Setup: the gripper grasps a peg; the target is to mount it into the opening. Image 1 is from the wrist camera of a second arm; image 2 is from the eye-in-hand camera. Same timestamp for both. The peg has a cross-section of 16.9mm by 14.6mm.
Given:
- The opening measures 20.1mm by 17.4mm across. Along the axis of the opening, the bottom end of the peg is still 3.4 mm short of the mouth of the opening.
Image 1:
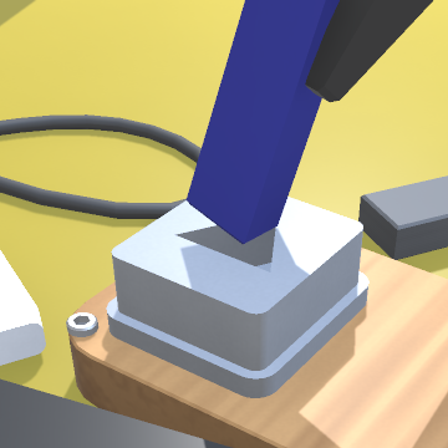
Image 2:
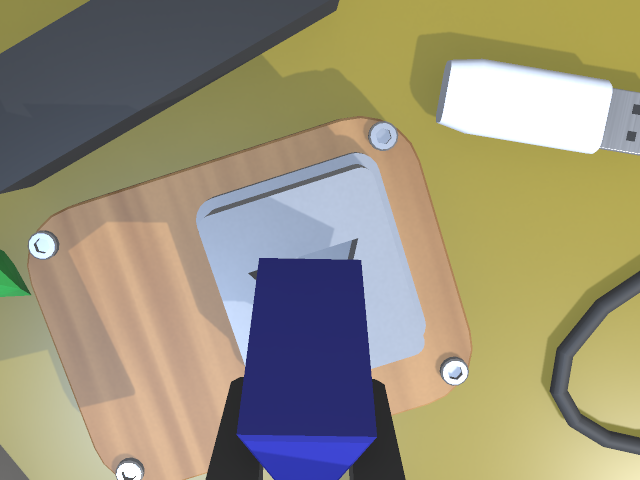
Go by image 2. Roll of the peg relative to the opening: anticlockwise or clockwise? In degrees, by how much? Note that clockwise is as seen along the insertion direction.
Clockwise, 19°

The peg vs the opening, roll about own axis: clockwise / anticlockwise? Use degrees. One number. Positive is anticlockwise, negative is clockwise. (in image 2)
-19

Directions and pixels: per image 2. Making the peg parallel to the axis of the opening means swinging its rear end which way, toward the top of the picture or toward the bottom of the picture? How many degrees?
Up, 22°

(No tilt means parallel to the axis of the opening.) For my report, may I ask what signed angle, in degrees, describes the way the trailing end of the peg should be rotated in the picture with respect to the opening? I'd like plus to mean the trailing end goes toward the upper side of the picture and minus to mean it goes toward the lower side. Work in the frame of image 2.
+22°

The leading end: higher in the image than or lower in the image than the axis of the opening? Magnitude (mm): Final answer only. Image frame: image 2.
Higher, 1.6 mm

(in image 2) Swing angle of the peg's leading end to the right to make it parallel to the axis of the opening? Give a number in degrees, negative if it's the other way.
-1

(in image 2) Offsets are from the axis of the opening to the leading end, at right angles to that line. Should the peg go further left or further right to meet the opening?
right

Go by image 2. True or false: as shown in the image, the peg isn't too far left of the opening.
False
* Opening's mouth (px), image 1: (241, 238)
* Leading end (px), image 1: (235, 225)
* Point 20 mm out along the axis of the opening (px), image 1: (240, 128)
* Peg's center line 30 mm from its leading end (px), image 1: (293, 46)
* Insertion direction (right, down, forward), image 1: [-0.04, 0.72, 0.69]
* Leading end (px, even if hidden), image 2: (309, 281)
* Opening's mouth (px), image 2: (313, 286)
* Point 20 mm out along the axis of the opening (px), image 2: (314, 315)
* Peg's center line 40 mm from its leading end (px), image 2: (306, 461)
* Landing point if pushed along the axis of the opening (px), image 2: (309, 277)
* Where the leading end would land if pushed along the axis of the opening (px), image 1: (235, 243)

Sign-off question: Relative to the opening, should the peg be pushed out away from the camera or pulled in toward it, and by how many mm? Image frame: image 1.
Out away from the camera, 1.5 mm

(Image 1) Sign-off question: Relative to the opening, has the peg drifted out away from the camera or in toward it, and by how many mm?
In toward the camera, 1.5 mm

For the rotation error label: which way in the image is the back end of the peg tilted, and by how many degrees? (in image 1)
Right, 18°

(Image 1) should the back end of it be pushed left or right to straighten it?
left
